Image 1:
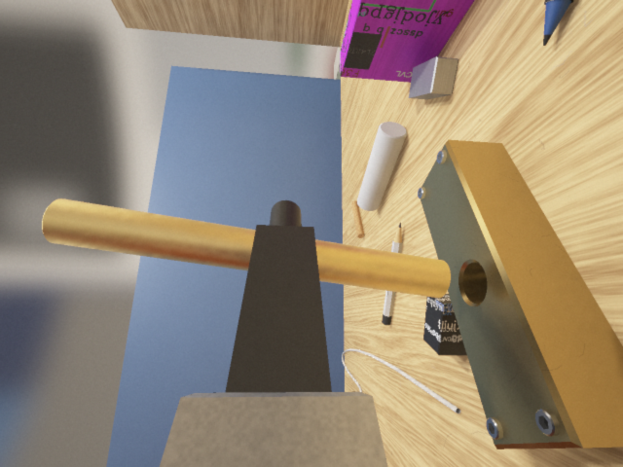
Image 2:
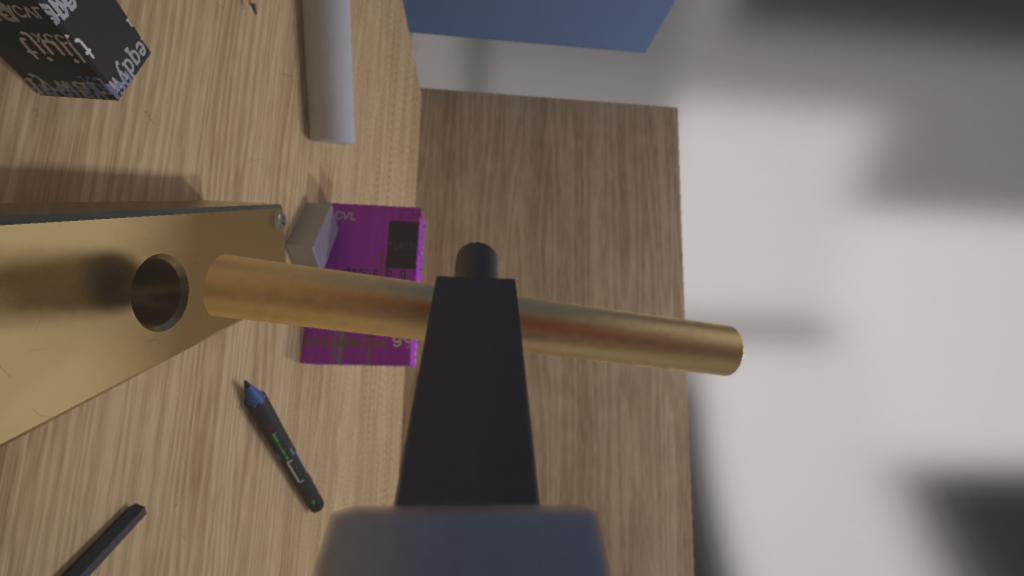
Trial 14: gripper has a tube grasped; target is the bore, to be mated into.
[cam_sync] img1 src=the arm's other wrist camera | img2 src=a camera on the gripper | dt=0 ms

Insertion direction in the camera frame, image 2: [-1.00, -0.04, -0.09]
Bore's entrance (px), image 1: (471, 282)
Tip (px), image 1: (439, 278)
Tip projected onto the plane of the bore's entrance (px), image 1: (467, 279)
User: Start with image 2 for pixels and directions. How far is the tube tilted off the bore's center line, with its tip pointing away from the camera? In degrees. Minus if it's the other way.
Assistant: -5.4
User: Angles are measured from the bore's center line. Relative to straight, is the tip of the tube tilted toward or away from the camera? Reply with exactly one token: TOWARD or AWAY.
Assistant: TOWARD
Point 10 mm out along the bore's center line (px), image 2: (209, 294)
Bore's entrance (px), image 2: (162, 292)
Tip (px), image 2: (221, 285)
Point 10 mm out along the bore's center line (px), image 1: (446, 282)
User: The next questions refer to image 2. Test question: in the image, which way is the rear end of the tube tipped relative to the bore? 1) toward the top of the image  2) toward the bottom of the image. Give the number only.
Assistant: 2
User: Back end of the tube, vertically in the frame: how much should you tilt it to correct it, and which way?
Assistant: 5.8°, up
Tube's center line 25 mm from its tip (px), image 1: (376, 269)
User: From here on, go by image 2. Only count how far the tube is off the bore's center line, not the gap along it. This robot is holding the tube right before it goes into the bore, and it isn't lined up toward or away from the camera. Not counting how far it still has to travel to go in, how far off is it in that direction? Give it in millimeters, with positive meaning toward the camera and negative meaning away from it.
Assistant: -1.7 mm
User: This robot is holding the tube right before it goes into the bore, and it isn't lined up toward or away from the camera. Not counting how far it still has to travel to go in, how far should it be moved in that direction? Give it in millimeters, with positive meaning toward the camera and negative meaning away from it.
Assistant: +1.7 mm
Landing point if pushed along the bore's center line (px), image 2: (168, 283)
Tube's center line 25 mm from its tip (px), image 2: (334, 299)
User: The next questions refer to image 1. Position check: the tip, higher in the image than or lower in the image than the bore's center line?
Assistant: Higher
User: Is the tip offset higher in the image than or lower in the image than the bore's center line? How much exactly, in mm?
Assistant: 1.2 mm higher
